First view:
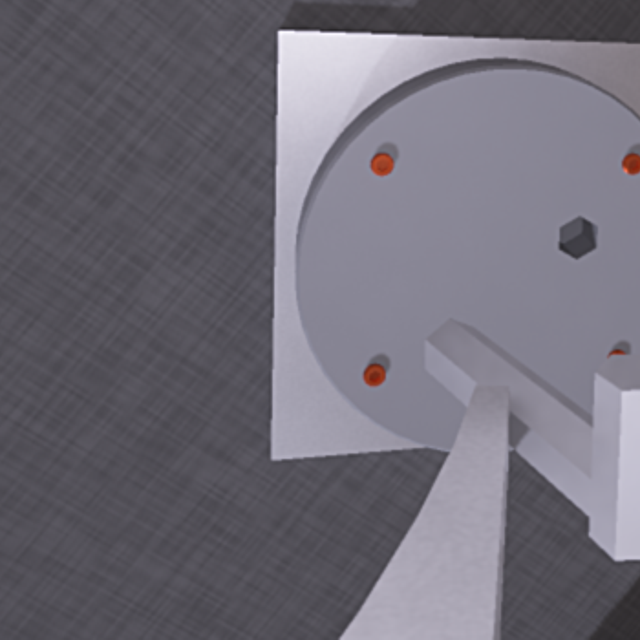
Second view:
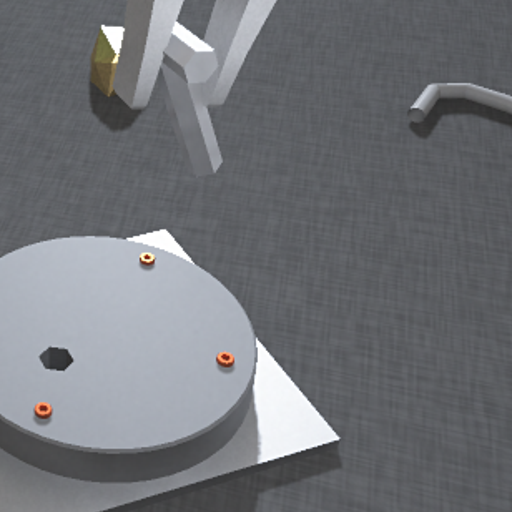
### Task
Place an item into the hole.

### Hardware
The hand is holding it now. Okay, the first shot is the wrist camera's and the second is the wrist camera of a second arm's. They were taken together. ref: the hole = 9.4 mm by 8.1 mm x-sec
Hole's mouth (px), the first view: [578, 237]
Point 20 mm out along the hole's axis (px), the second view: [57, 302]
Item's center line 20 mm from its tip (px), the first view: [528, 412]
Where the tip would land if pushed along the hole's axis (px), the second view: [186, 334]
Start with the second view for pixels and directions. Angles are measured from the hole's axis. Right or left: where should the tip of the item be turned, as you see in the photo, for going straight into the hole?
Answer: left
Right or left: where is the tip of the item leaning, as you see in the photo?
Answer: right
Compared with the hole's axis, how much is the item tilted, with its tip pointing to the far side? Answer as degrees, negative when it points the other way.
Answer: 9
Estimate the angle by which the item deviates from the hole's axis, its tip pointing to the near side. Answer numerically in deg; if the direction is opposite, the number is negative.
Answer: -9
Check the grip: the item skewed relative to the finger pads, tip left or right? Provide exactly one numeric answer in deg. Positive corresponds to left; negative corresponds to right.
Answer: -33
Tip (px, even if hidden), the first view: [447, 346]
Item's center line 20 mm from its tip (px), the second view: [185, 104]
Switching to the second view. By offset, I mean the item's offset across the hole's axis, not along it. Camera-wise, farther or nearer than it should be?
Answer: Farther
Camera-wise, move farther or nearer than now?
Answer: Nearer
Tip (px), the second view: [204, 165]
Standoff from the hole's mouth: 55 mm
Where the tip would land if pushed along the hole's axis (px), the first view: [403, 224]
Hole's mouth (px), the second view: [56, 358]
